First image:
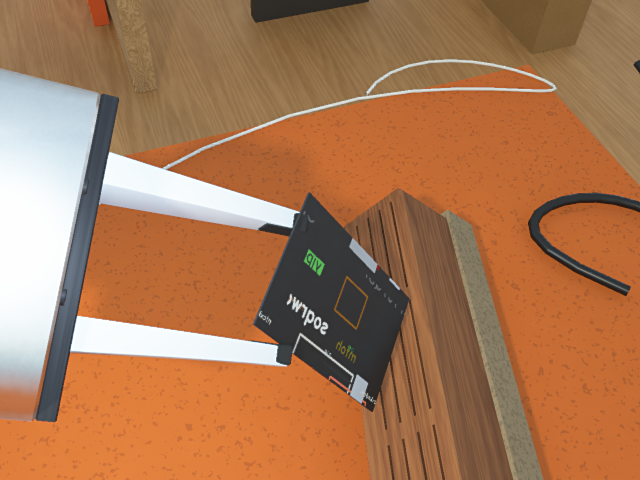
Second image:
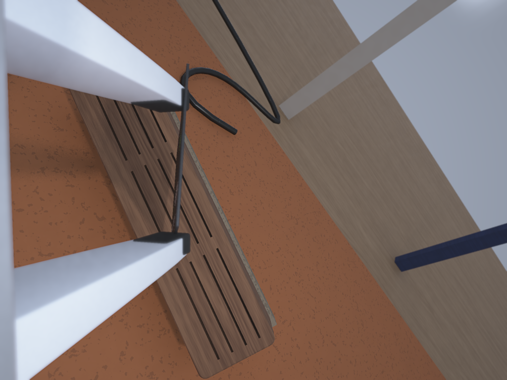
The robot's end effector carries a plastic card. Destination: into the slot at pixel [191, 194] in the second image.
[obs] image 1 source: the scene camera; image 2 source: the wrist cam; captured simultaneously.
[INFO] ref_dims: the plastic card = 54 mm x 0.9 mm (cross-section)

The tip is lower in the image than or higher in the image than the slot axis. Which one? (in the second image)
lower
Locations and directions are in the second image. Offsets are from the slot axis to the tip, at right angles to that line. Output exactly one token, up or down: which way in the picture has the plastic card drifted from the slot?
down
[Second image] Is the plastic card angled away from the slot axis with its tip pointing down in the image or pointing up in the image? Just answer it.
down
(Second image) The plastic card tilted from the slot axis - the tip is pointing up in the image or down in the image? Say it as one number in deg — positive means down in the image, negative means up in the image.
8
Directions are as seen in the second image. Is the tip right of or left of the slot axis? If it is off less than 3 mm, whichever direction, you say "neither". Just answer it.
left
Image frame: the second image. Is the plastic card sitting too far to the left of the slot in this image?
Yes
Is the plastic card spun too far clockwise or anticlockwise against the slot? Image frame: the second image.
clockwise
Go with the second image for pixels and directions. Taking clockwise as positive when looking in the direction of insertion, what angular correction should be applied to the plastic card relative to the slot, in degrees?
-28°
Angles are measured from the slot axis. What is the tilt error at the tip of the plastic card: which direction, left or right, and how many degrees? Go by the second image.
Left, 13°
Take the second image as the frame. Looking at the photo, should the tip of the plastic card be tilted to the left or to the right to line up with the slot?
To the right.
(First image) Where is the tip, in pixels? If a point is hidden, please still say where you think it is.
(391, 353)
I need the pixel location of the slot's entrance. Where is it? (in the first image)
(419, 350)
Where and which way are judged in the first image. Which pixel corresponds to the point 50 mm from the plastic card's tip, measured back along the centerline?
(333, 301)
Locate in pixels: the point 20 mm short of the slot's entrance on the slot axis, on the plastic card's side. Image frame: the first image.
(388, 337)
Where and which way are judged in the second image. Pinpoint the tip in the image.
(174, 199)
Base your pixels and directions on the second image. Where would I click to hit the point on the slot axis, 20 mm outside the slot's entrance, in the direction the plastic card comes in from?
(184, 190)
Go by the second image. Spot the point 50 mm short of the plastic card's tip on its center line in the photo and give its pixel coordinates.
(178, 173)
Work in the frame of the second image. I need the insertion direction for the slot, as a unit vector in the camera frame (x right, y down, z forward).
[-0.02, 0.11, 0.99]
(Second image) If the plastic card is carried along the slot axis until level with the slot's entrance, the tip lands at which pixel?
(177, 201)
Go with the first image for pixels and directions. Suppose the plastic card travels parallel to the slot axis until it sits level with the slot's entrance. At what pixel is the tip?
(404, 359)
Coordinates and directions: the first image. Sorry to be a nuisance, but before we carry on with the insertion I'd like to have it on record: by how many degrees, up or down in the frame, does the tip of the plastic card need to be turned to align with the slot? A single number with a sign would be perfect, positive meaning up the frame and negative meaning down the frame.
+11°
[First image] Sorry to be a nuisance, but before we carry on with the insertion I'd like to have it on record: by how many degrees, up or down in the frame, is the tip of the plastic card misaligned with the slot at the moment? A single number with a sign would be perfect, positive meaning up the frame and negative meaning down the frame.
-11°
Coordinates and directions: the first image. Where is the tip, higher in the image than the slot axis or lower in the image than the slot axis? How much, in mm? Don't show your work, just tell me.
lower, 6 mm
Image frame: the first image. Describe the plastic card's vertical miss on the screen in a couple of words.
Too far down
